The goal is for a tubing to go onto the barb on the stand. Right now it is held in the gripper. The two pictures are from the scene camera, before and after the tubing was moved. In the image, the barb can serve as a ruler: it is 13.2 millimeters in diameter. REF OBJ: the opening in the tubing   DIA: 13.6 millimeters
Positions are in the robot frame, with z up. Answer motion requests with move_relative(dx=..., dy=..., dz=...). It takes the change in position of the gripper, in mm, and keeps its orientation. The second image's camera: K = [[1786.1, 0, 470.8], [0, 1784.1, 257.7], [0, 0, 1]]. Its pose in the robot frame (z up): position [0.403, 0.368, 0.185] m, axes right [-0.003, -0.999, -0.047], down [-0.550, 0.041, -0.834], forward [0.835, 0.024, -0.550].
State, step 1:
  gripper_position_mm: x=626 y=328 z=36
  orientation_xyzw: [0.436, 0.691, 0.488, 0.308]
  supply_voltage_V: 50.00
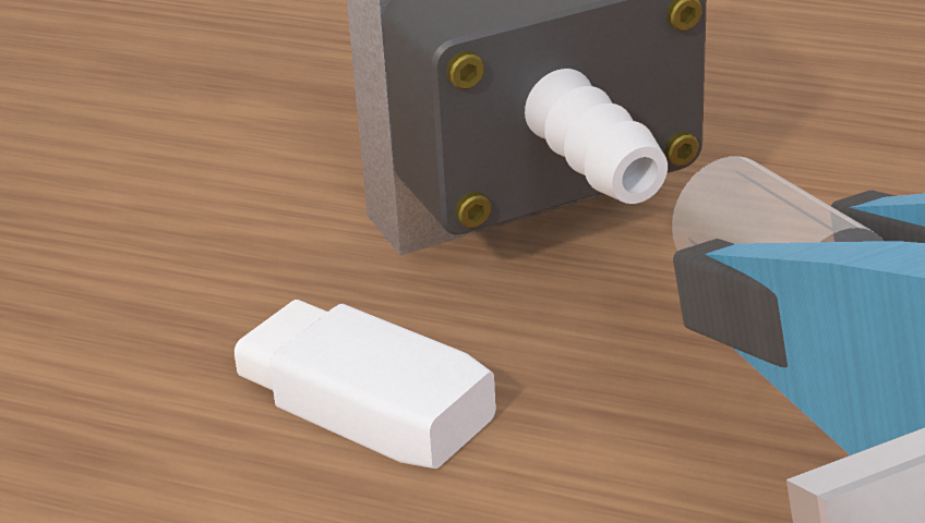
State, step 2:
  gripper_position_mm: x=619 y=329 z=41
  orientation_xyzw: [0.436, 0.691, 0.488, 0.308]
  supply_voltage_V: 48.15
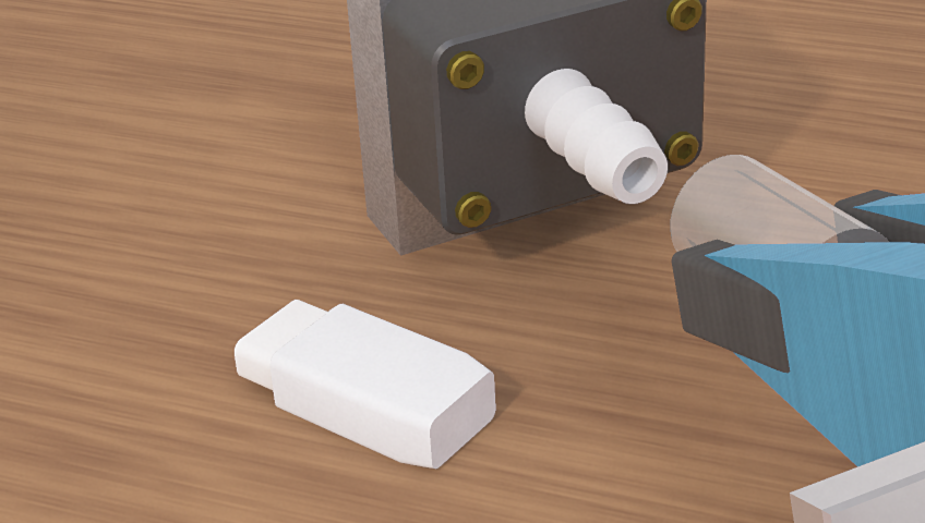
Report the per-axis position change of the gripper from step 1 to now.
x=-7 y=1 z=5

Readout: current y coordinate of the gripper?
329
